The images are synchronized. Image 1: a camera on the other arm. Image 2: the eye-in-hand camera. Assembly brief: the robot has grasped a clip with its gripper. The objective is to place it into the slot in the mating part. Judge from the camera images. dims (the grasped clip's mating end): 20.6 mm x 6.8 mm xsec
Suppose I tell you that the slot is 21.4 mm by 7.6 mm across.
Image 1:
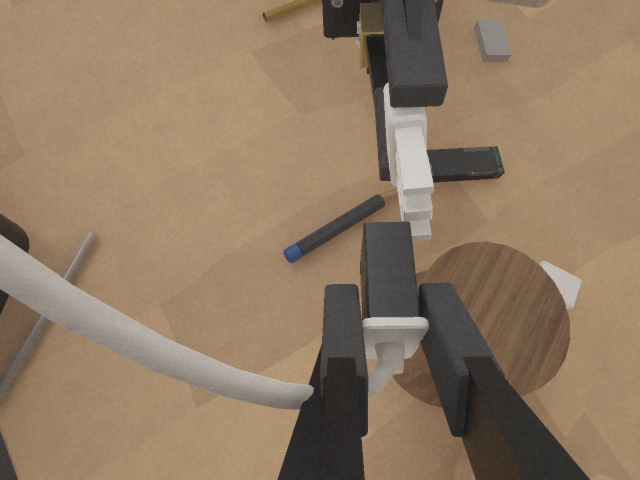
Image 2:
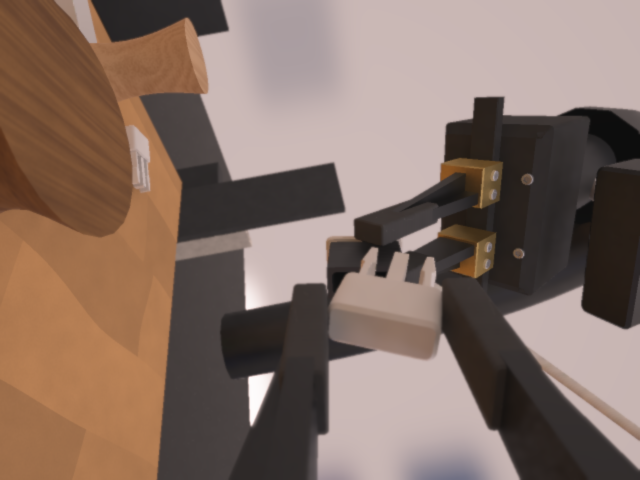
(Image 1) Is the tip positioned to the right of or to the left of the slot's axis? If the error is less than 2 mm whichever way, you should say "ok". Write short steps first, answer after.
Tip at (418, 216), slot at (382, 246)
Gap along the axis ≈ 2.7 mm
Pushed straight in, it lands at (419, 225)
Its miss has a component of 38.2 px right
Scale that way ≈ 4.12 px/mm
Offset = 38.2 / 4.12 = 9.3 mm
Answer: right
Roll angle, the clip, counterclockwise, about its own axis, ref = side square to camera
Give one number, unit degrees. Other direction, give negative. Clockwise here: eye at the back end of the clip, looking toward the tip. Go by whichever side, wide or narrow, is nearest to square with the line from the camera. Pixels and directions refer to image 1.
7
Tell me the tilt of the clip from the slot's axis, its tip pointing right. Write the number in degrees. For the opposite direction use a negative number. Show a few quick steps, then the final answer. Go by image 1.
Tip at (418, 216)
30 mm back along its center line: (405, 138)
If it were straight, that would be at (406, 121)
The difference has a component of 2.5 px left
At about 3.7 px/mm, that's 2.5 / 3.7 = 0.7 mm
Its back end leans asin(0.7 / 30) = 1° that way, so its tip points right
Answer: 1
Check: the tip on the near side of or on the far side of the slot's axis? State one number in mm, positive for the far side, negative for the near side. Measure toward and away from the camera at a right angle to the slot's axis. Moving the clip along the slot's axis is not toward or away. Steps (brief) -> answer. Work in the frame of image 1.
Image 1: tip at (418, 216), slot at (382, 246)
Image 2: tip at (400, 262), slot at (366, 282)
Let g be the gap along the axis, d the offset away from image 1's camera, and s the offset to the right in image 1
s ≈ 9.3 mm
In image 1 it looks 6.6 mm out along the axis: 0.89 g - 0.45 d + 0.02 s = 6.6
In image 2 it looks 10.7 mm across the axis (right is positive): -0.98 d + 0.21 s = 10.7
Solving: g = 2.7 mm, d = -8.9 mm
Answer: -8.9
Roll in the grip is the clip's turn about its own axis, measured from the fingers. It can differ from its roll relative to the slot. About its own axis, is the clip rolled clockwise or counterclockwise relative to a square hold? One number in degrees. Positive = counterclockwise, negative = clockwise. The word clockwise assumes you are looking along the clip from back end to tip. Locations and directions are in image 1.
-7
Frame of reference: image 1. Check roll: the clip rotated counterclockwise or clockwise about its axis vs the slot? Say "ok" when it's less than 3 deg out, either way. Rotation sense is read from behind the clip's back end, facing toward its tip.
clockwise
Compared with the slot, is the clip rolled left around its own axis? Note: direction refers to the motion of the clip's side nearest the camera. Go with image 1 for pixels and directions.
yes
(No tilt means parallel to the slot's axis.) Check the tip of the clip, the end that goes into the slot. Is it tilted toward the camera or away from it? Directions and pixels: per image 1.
Toward the camera
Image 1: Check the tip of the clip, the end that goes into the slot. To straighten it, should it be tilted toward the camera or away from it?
Away from it
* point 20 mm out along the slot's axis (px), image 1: (378, 182)
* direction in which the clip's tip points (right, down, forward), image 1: [-0.02, 0.77, -0.64]
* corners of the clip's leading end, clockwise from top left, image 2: (371, 247), (434, 257), (430, 278), (368, 267)
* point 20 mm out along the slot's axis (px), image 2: (368, 314)
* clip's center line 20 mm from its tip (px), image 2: (392, 291)
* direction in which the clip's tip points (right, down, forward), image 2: [0.28, -0.32, 0.90]
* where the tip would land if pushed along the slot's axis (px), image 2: (399, 259)
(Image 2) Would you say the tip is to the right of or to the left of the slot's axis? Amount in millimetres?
11.3 mm right
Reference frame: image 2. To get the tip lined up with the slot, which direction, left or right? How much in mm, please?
11.3 mm left
